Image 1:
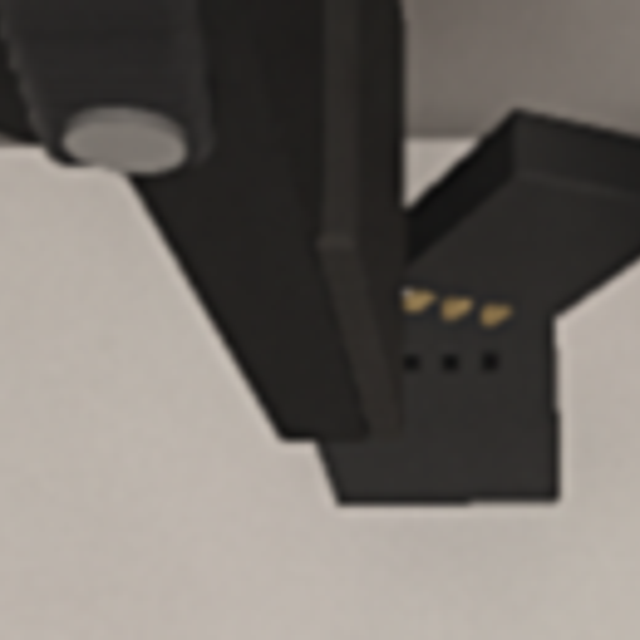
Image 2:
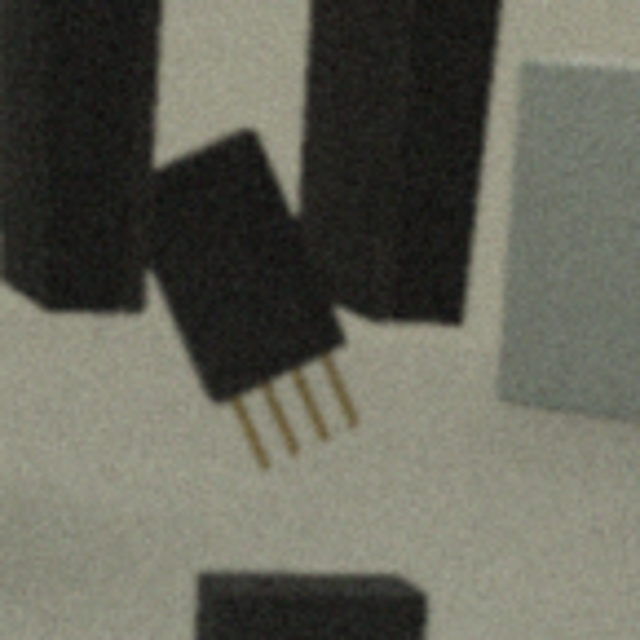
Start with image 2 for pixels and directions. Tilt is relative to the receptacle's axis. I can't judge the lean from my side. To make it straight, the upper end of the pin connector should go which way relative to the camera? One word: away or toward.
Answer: away

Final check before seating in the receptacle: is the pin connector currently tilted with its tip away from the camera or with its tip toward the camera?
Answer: It is tilted with its tip 6° away from the camera.

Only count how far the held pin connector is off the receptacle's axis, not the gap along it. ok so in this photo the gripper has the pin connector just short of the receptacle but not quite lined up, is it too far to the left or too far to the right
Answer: too far to the left

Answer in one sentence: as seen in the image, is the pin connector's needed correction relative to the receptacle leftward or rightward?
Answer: Its needed correction is rightward.

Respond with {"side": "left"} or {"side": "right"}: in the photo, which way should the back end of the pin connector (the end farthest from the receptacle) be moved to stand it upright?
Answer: {"side": "right"}

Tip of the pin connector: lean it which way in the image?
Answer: Left

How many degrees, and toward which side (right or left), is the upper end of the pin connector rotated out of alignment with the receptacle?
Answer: 26° to the left
